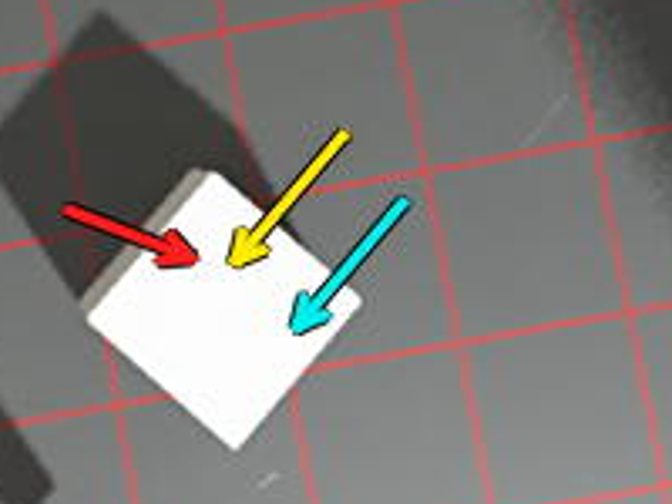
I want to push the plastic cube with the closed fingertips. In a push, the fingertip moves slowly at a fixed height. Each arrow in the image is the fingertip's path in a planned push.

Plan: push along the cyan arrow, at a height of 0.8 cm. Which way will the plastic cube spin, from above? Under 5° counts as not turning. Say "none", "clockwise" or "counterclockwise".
clockwise
